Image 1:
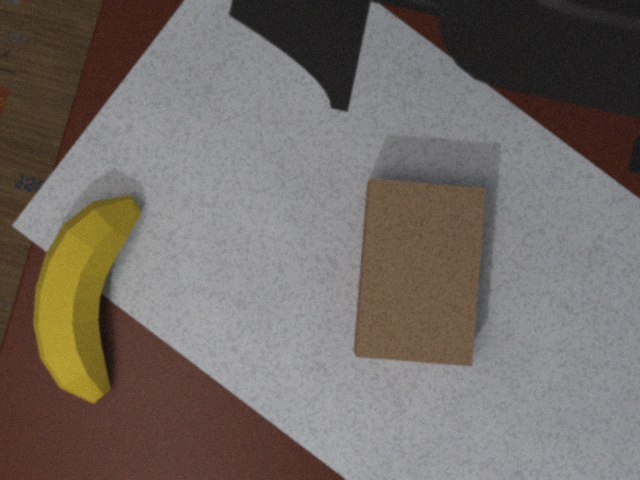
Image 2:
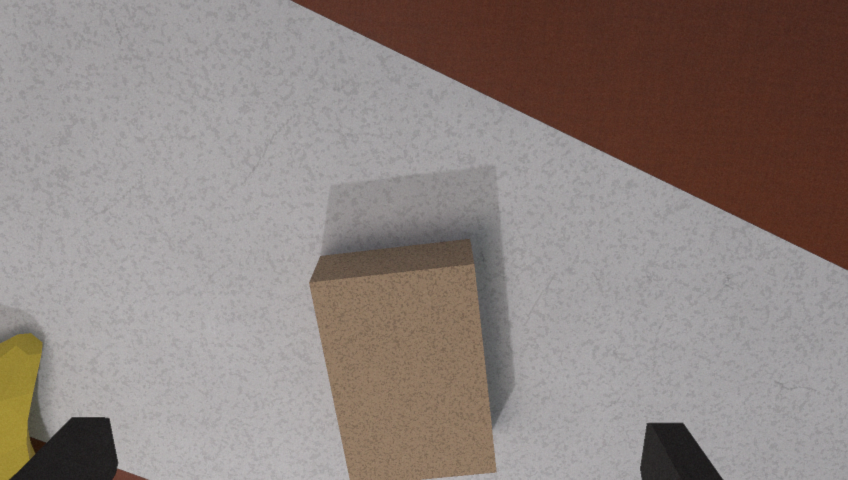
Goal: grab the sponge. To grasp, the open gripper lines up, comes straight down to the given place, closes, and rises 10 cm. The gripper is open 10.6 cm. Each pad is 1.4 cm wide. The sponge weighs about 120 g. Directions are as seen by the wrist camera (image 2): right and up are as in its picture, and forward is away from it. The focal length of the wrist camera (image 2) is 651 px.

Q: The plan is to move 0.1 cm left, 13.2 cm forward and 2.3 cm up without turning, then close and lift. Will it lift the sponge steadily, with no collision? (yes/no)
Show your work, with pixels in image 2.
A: Open fingertips: (268, 283) and (531, 285)
Their height above the table: 0.6 cm
Way in: clear.
The fingers overlap it by 2.1 cm from their tips.
Width at the pads: 6.3 cm
Once gripped, the pads press on it about 5° from head-on.
Weight: about 120 g
Center of mass: (409, 365), 3.3 cm horizontally from the middle of where it's gripped
The pads can hold that.
Answer: yes
